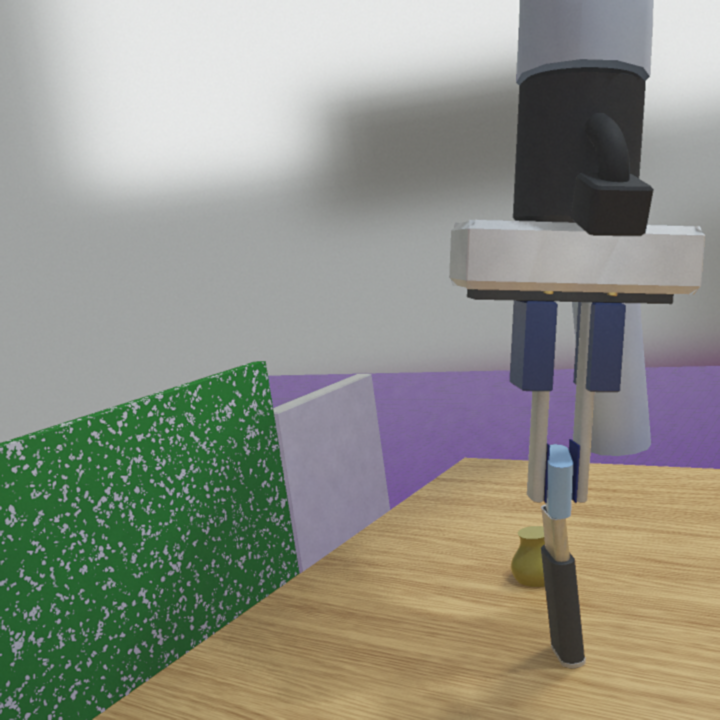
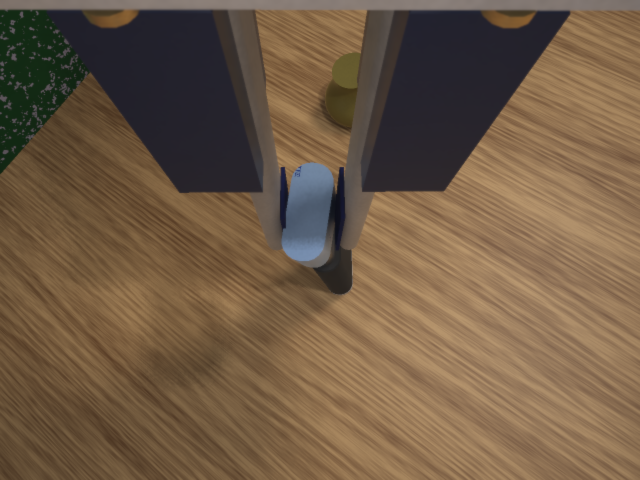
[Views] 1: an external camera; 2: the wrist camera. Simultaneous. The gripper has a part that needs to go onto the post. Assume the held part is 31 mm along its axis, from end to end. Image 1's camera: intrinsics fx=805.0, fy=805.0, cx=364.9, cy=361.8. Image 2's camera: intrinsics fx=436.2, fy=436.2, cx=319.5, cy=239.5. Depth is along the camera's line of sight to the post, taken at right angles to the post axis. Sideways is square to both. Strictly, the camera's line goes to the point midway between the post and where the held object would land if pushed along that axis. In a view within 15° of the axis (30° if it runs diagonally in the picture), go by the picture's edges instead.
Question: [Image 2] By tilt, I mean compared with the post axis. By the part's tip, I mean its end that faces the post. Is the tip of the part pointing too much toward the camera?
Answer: No
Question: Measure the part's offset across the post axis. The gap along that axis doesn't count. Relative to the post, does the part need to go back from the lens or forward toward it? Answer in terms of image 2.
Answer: Back from the lens, 5.1 mm.
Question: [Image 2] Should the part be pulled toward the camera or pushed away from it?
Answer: pushed
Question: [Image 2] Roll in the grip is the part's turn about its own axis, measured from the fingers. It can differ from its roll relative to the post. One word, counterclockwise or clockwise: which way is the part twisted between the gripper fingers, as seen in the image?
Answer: clockwise
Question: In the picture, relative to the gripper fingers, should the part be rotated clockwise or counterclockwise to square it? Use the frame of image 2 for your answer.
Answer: It should be rotated counterclockwise.
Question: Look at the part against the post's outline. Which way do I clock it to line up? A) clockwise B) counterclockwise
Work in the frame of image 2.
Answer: B
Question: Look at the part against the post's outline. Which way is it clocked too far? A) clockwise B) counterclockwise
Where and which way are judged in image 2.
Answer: A
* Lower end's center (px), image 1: (557, 506)
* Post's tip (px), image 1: (553, 511)
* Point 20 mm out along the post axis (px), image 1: (549, 478)
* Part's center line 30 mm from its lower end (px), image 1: (558, 457)
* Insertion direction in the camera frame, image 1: [0.14, 0.98, 0.16]
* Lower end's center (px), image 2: (316, 227)
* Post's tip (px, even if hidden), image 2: (315, 218)
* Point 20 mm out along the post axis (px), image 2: (305, 199)
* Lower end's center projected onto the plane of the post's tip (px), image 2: (318, 231)
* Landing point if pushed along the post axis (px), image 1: (558, 514)
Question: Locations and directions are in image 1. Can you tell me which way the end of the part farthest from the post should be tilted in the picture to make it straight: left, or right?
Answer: Left
